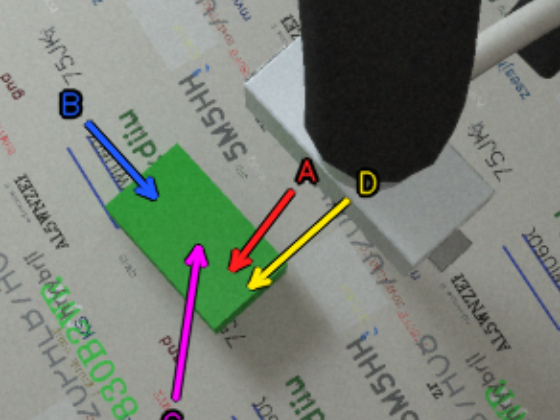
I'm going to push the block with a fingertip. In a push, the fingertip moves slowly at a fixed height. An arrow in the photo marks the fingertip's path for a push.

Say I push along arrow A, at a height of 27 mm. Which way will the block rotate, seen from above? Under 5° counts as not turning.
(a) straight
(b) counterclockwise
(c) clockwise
c
